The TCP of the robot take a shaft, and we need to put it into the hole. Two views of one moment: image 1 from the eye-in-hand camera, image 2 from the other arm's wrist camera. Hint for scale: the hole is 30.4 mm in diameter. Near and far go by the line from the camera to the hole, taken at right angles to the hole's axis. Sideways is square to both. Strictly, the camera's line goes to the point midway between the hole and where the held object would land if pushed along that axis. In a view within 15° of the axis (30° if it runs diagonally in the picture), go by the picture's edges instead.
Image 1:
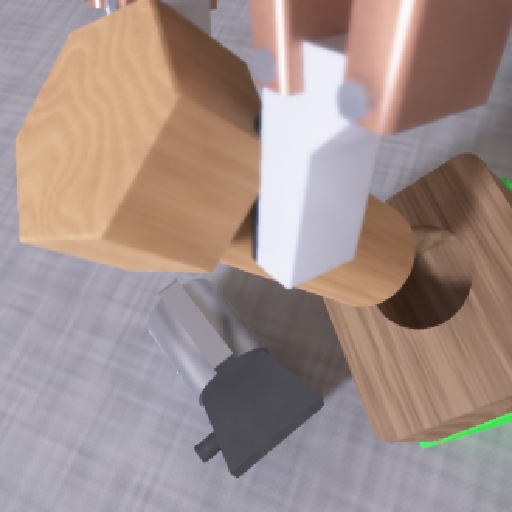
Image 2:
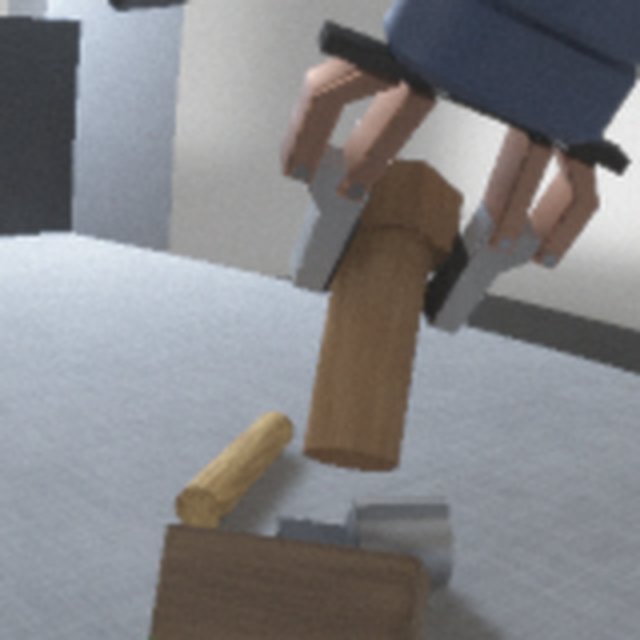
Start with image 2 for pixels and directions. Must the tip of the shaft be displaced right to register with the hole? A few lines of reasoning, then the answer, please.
Tip at [350, 460], hole at [329, 556]
Gap along the axis ≈ 27.1 mm
Pushed straight in, it lands at [335, 557]
Its miss has a component of 5.8 px right
Scale that way ≈ 3.7 px/mm
Offset = 5.8 / 3.7 = 1.6 mm
Answer: no

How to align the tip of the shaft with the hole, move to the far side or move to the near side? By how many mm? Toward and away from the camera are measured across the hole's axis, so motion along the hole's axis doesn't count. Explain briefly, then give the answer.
Image 2: tip at [350, 460], hole at [329, 556]
Image 1: tip at [364, 253], hole at [417, 275]
Let g be the gap along the axis, d the offset away from image 2's camera, and s the offset to the right in image 2
s ≈ 1.6 mm
In image 2 it looks 26.8 mm out along the axis: 1.0 g - 0.09 d = 26.8
In image 1 it looks 0.8 mm across the axis (down is positive): 0.89 d - 0.46 s = 0.8
Solving: g = 27.0 mm, d = 1.7 mm
Answer: near side, 1.7 mm
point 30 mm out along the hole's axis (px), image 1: [366, 251]
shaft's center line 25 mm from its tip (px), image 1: [309, 227]
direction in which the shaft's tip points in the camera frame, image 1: [0.65, 0.28, 0.71]
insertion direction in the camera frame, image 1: [0.65, 0.28, 0.71]
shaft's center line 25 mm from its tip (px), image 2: [364, 374]
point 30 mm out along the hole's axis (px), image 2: [346, 447]
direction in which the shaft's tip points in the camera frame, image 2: [-0.13, 0.98, -0.15]
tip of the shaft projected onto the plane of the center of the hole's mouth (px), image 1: [410, 275]
